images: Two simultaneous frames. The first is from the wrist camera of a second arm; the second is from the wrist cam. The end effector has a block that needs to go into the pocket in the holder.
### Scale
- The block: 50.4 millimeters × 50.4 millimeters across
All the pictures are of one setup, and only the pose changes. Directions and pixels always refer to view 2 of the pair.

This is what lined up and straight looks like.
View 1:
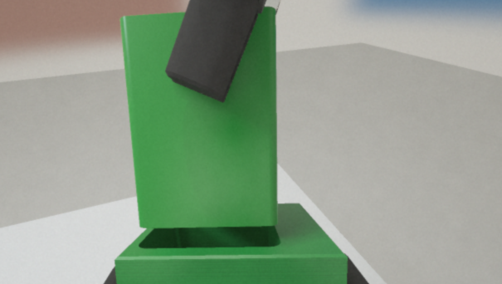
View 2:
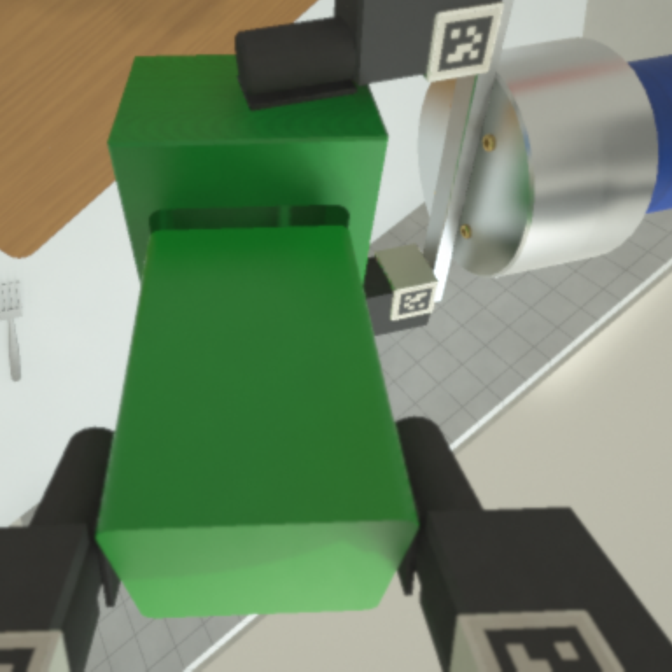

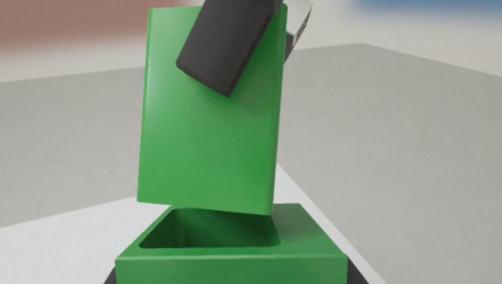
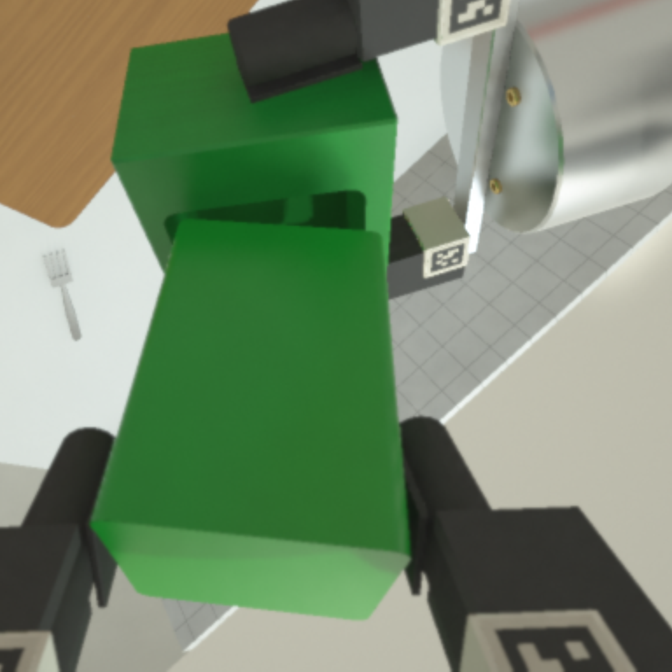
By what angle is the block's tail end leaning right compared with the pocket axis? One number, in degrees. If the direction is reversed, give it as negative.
-8
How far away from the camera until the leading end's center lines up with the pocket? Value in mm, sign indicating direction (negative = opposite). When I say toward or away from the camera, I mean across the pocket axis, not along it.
1
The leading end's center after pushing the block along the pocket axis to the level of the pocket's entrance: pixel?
(275, 262)
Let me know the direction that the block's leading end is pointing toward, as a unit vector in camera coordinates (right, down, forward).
[0.10, -0.72, 0.69]

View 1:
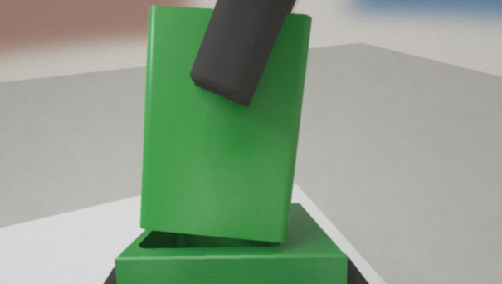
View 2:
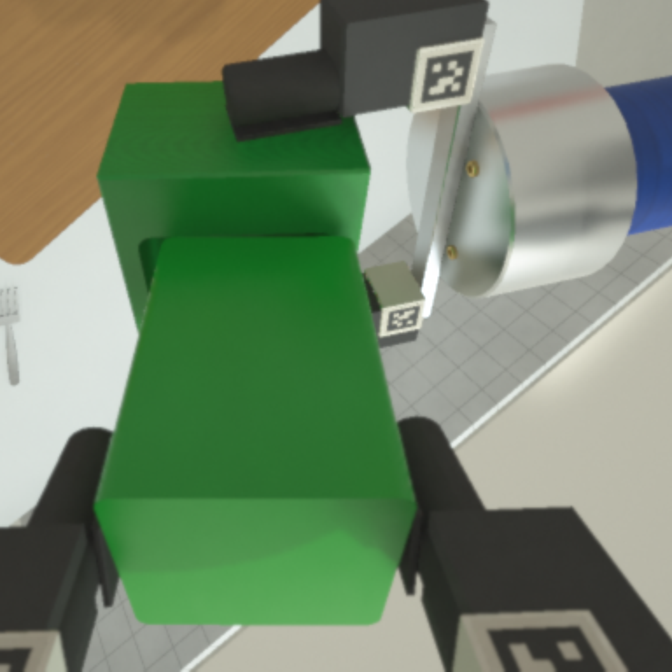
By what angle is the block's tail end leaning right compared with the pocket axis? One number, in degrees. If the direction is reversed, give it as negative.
-2
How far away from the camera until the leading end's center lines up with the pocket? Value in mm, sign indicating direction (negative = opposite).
2
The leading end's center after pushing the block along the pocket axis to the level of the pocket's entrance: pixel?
(258, 296)
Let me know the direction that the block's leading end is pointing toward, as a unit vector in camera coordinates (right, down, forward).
[0.01, -0.60, 0.80]

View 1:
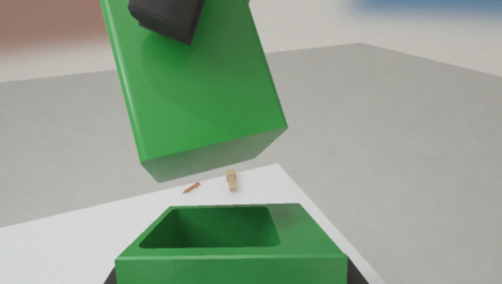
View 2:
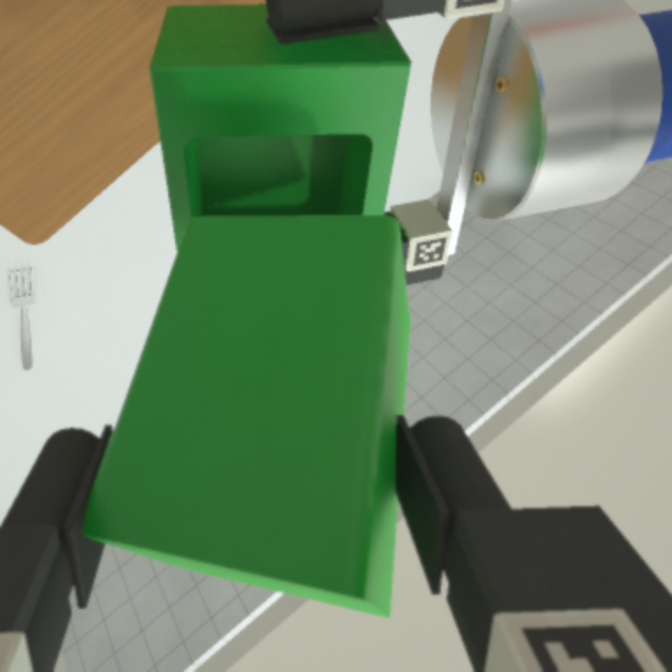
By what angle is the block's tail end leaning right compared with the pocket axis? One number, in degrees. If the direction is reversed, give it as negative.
-16
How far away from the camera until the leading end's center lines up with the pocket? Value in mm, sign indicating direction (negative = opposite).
0
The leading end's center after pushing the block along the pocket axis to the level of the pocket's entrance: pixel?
(296, 209)
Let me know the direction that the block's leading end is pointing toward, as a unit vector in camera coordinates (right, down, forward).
[0.21, -0.82, 0.53]

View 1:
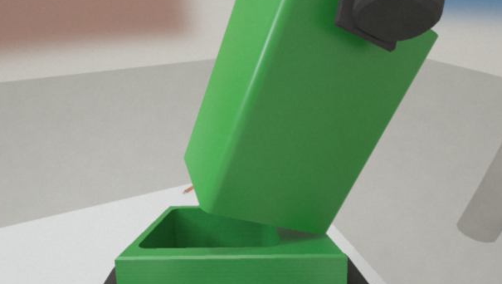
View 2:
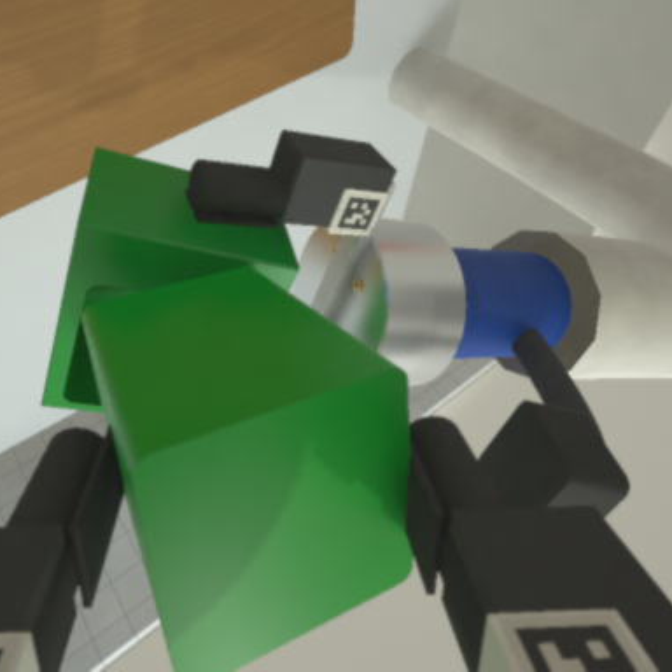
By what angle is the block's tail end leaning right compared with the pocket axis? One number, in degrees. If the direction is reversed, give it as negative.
14
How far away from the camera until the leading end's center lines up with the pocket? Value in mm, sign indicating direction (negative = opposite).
13
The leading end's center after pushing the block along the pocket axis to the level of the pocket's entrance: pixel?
(184, 328)
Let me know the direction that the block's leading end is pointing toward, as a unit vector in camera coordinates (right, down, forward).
[-0.40, -0.25, 0.88]
